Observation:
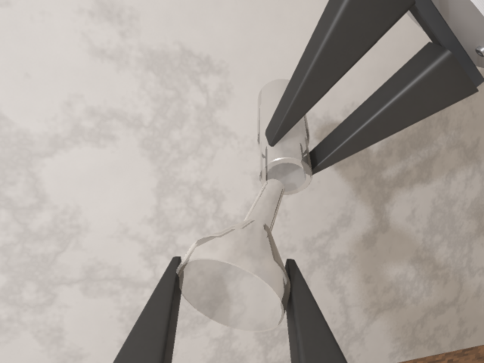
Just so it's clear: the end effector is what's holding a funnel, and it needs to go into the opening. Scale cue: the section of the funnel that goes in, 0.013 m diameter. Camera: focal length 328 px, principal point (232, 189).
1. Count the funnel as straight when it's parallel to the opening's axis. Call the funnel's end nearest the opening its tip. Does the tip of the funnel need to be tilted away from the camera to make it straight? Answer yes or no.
no
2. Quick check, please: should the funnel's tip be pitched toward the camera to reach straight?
Yes
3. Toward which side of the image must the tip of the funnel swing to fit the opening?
Left
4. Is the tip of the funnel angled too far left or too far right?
Too far right
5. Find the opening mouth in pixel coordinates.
(285, 177)
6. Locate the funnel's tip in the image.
(274, 187)
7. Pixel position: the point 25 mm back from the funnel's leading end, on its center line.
(259, 221)
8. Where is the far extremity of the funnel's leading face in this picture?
(274, 195)
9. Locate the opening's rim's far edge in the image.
(286, 191)
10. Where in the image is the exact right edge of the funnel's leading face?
(284, 188)
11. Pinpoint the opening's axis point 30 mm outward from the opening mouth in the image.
(289, 224)
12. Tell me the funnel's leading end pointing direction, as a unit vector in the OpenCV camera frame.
[0.35, -0.60, 0.72]
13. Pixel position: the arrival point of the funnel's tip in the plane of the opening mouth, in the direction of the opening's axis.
(273, 177)
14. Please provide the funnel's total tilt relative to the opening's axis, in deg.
17.7
